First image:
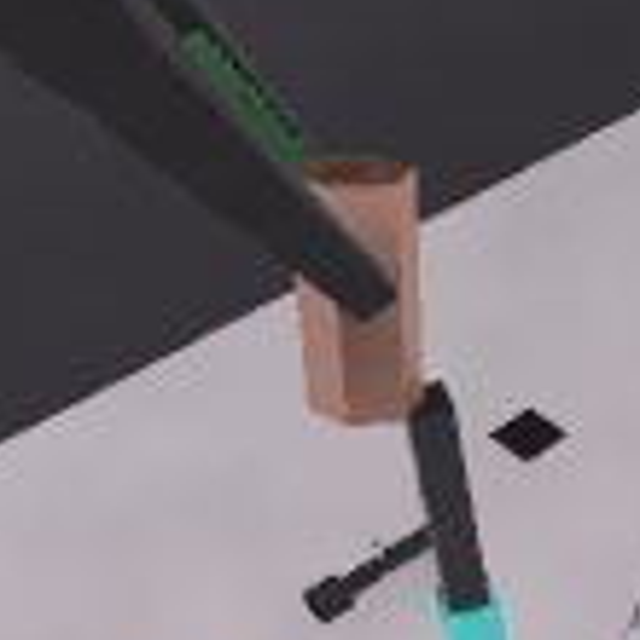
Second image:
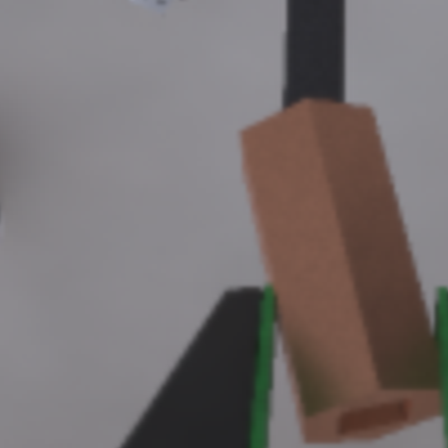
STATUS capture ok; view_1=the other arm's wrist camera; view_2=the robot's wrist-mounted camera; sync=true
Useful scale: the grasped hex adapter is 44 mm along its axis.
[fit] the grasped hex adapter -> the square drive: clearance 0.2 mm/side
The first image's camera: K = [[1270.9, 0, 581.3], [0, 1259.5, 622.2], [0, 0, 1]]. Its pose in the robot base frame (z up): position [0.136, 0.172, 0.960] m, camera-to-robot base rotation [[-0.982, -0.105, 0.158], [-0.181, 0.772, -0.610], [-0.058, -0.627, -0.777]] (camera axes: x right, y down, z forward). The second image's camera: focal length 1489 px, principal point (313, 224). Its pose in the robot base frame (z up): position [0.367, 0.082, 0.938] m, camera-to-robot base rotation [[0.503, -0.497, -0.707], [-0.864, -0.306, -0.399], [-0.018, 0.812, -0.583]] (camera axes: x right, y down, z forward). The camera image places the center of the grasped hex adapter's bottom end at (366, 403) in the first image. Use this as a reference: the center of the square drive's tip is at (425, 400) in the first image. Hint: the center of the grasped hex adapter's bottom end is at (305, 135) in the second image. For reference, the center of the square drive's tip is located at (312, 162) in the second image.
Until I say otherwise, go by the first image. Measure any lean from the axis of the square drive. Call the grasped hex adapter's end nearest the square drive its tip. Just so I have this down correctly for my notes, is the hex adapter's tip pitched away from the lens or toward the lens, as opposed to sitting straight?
Toward
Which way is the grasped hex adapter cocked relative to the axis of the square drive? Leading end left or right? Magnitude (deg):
9.0° left
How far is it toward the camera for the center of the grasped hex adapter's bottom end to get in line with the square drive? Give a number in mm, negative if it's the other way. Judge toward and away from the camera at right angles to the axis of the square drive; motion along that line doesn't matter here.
-2.2
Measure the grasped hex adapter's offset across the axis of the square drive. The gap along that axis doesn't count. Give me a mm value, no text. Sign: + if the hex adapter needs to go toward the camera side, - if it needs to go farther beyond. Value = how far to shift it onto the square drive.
-2.2
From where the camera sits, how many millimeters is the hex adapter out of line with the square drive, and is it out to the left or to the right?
11.2 mm, to the left
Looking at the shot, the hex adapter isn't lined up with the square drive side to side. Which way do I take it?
Right
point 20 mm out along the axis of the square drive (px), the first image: (408, 317)
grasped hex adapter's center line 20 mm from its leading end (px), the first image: (360, 303)
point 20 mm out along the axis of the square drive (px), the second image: (310, 271)
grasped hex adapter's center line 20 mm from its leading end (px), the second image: (335, 258)
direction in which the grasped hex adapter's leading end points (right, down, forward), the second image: [-0.21, -0.89, 0.41]
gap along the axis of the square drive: 3.9 mm
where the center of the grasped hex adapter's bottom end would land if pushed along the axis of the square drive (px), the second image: (305, 115)
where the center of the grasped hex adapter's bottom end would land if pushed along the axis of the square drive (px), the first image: (370, 419)
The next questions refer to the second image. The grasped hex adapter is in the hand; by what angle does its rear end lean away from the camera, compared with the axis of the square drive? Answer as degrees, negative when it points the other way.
10.6
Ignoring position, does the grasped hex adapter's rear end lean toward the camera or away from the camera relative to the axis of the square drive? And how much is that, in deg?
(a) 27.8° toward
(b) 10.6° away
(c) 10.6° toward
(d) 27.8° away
b
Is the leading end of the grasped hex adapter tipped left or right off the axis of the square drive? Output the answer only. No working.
left
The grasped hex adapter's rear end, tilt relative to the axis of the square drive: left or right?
right
